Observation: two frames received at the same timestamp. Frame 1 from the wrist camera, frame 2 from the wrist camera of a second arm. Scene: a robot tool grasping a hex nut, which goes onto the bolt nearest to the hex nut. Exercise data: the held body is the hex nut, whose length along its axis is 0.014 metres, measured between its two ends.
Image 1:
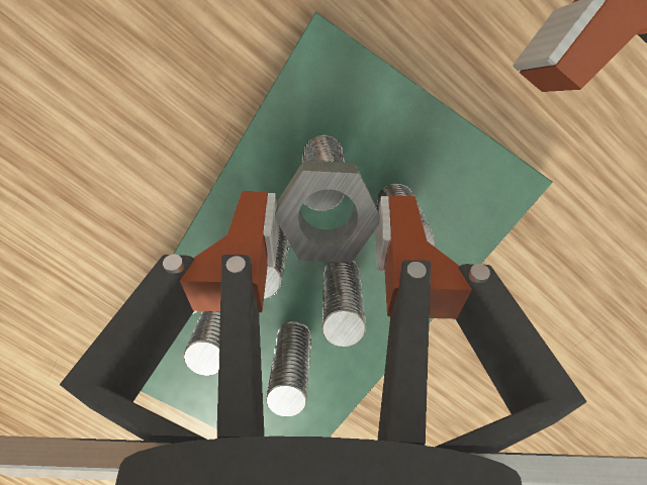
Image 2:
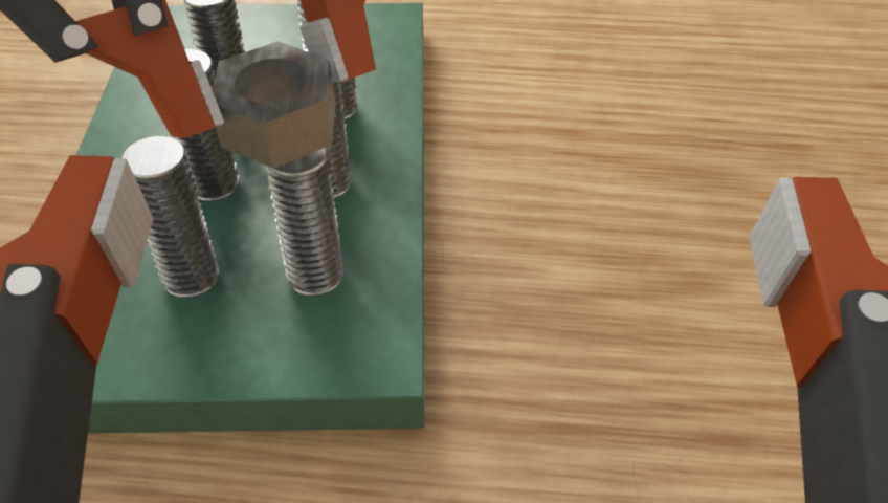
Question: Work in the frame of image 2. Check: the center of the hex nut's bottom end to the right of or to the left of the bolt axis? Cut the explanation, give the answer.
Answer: left
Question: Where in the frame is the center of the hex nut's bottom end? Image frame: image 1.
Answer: [326, 204]
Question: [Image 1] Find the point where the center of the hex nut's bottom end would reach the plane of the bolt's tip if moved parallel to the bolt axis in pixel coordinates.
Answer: [327, 196]
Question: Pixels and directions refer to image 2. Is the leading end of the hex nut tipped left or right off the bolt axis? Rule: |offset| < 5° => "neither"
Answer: neither
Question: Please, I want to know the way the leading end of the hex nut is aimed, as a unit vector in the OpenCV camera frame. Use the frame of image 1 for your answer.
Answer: [-0.02, -0.36, 0.93]
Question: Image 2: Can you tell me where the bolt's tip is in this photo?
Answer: [296, 153]
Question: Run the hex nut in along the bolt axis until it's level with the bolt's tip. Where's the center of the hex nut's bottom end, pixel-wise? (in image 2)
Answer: [284, 150]
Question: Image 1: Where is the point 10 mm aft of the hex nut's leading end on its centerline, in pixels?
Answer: [327, 214]
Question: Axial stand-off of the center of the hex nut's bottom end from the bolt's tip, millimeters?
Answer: 8 mm
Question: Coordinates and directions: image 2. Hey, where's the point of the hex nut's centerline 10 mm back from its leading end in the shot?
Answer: [273, 92]
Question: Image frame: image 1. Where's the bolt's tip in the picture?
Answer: [321, 188]
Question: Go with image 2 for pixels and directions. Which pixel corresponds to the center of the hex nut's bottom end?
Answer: [280, 126]
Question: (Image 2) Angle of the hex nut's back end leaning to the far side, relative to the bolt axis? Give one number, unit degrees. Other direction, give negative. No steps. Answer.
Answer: -3
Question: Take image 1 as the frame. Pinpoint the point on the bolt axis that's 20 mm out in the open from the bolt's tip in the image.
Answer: [319, 209]
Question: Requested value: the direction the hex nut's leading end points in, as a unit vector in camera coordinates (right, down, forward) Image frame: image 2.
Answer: [0.01, 0.65, 0.76]
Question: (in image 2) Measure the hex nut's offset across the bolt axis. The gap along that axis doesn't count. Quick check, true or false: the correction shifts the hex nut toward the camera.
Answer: True
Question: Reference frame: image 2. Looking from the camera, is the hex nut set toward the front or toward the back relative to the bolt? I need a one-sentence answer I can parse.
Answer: It is set toward the back.
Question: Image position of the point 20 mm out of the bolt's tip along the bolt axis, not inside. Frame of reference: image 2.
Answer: [285, 85]
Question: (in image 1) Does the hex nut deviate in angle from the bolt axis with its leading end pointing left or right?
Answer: left
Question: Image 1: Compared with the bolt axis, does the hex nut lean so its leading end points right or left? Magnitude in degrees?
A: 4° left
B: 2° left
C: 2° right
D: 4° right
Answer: B
